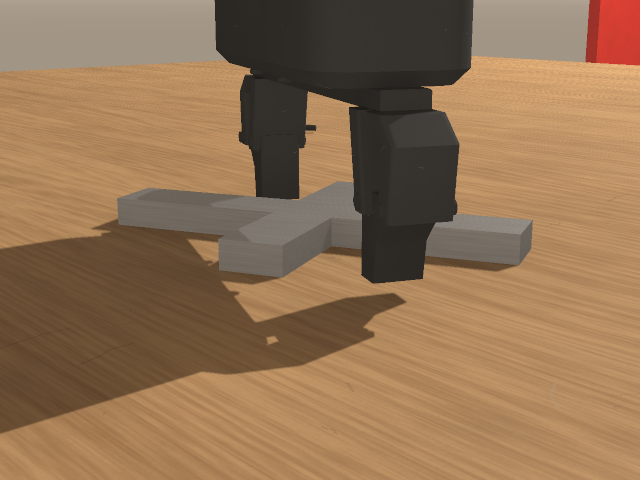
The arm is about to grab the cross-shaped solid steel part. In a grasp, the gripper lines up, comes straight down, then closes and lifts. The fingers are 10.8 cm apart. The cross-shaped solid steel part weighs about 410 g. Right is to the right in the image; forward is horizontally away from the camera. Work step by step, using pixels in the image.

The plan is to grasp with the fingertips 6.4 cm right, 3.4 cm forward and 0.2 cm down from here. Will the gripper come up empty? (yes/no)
Open fingertips: [432, 188] and [573, 249]
Their height above the table: 0.4 cm
Way in: clear.
The fingers overlap it by 0.7 cm from their tips.
They only catch its edge, so the first finger pushes it aside.
Answer: yes
